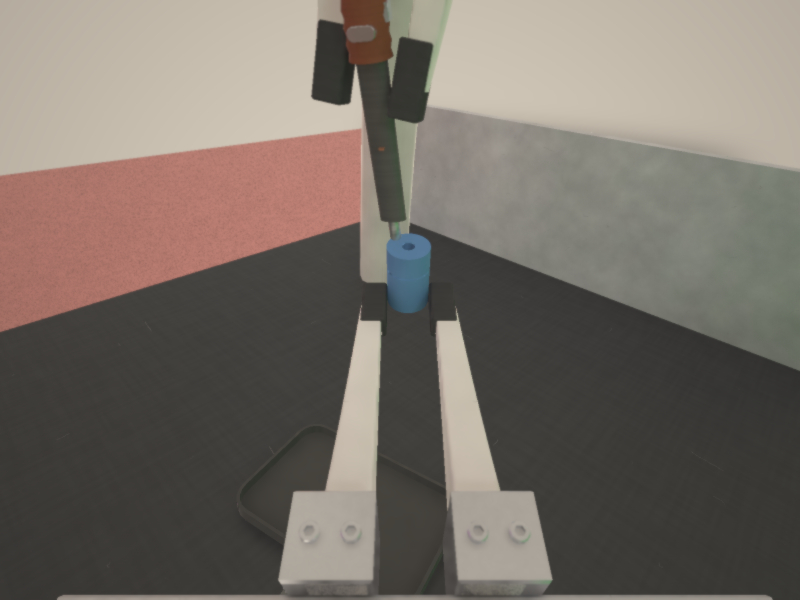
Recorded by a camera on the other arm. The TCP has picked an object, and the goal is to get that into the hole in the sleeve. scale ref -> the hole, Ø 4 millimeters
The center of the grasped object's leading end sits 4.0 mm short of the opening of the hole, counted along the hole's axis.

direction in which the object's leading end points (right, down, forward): [0.11, 0.75, 0.65]
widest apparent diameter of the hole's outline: 12 px
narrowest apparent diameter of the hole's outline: 7 px

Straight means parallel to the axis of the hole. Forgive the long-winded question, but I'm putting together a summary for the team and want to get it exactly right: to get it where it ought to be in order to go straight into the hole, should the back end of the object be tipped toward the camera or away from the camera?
Toward
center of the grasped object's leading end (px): (396, 237)
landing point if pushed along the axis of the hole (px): (396, 248)

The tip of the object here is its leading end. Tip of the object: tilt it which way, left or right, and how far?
6.4° to the left
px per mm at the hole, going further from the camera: 1.8
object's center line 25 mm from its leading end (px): (385, 162)
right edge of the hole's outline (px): (414, 246)
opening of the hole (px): (408, 246)

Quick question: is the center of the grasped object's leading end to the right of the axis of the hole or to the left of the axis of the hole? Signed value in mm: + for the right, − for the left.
-4
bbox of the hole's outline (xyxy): [402, 242, 414, 249]
